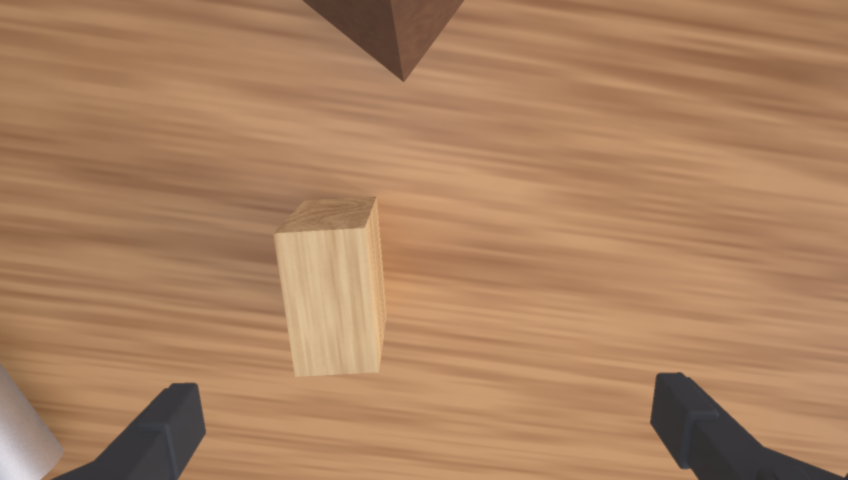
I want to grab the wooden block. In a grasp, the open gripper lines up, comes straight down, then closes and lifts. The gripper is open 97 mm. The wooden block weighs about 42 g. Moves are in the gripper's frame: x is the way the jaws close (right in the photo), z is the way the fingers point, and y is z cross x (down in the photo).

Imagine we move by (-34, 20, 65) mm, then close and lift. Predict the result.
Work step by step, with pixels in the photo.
Open fingertips: (189, 345) and (468, 339)
Their height above the table: 42 mm
Way in: clear.
The fingers overlap it by 4 mm from their tips.
Width at the pads: 28 mm
Once gripped, the pads press on it head-on.
Weight: about 42 g
Center of mass: (338, 280), 16 mm horizontally from the middle of where it's gripped
The pads can hold that.
Answer: It's held firmly, and lifts cleanly.
